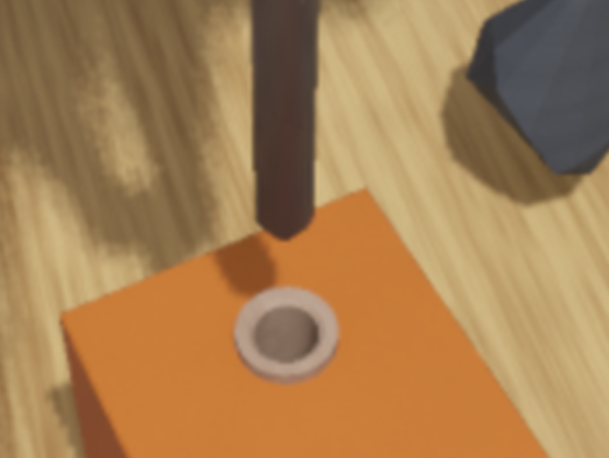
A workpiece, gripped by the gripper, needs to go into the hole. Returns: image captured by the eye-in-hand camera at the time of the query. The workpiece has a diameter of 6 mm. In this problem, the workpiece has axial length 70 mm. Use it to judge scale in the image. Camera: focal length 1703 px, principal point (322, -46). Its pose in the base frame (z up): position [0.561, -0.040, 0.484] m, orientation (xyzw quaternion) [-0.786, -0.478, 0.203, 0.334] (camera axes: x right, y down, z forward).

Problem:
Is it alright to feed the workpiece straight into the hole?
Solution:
Yes. It's lined up and straight, so guide it straight in.
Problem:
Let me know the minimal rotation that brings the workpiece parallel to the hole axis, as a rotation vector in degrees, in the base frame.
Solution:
[1, 0, 0]
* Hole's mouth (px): (286, 330)
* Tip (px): (283, 234)
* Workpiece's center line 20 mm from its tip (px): (284, 102)
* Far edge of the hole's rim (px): (285, 302)
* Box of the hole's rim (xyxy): [253, 302, 319, 358]
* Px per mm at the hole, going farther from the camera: 7.9
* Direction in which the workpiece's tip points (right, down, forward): [-0.02, 0.72, 0.69]
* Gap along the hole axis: 17 mm
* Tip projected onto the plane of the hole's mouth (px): (286, 331)
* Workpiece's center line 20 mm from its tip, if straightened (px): (280, 102)
